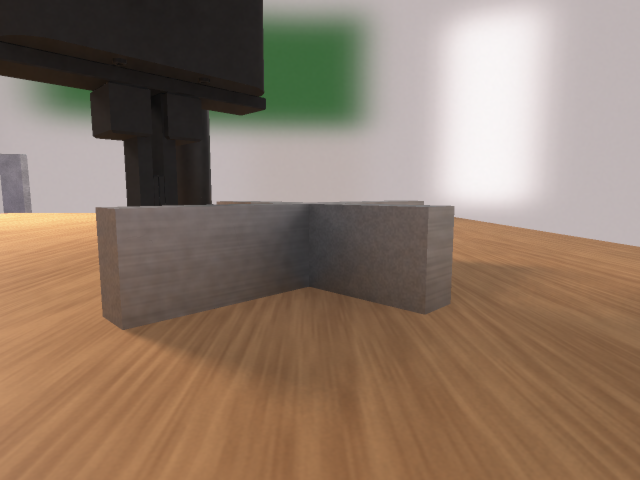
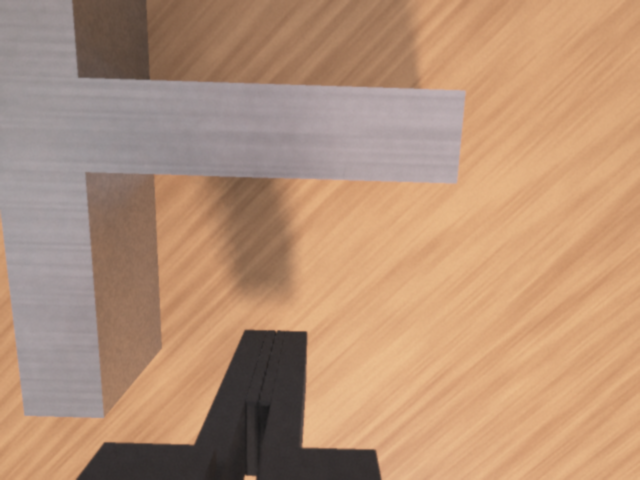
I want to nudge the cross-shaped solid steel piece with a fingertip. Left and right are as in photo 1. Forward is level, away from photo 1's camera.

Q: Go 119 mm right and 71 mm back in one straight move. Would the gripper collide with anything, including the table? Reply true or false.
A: true
